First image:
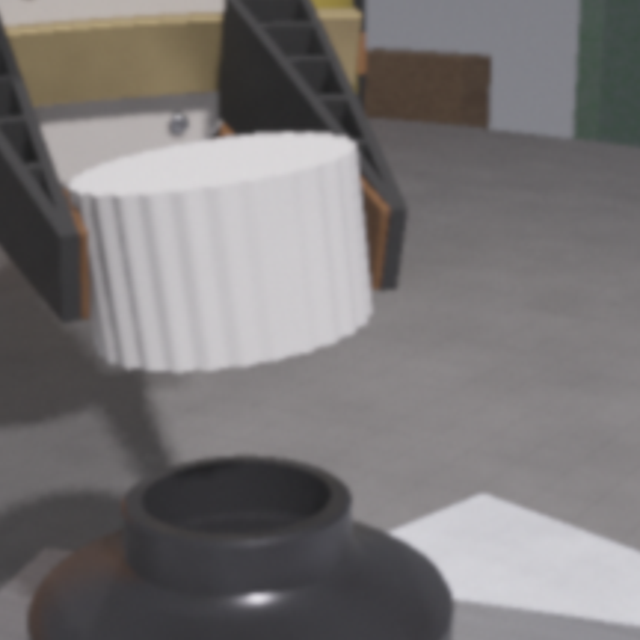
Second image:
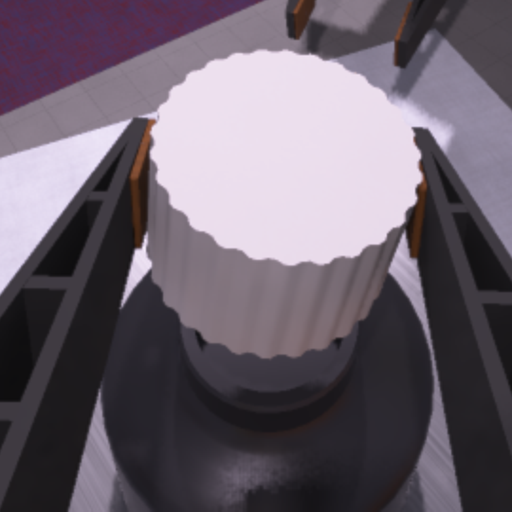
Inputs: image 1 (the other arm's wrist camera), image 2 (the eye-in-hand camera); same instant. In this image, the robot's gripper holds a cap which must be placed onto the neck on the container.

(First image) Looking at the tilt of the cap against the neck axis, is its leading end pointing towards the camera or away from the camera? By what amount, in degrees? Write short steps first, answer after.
If it were straight, the cap would be seen about 75° from end-on
It's seen about 73° from end-on
Its rear end leans 75 - 73 = 2° towards the camera, so its leading end points away from the camera
So: away, 2 deg
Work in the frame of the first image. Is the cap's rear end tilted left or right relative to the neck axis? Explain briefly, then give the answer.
Leading end at (233, 324)
20 mm back along its center line: (217, 208)
If it were straight, that would be at (230, 206)
The difference has a component of 13.2 px left
At about 6.27 px/mm, that's 13.2 / 6.27 = 2.1 mm
Its rear end leans asin(2.1 / 20) = 6° that way, so its leading end points right
So: left
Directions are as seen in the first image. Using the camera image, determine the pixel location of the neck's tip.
(236, 494)
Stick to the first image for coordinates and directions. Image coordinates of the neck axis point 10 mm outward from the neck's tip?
(234, 440)
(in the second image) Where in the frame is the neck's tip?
(269, 313)
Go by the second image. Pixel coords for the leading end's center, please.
(267, 238)
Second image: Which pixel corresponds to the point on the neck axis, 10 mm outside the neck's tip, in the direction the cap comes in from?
(270, 288)
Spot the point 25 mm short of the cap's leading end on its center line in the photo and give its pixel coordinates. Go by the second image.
(285, 154)
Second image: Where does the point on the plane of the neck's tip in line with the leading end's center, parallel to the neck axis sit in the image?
(266, 321)
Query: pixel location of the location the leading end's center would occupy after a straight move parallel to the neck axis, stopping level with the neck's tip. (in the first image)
(238, 490)
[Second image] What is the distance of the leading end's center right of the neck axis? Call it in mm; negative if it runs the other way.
-0.8
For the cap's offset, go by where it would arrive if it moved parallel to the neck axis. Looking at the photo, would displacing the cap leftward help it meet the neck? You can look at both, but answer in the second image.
No
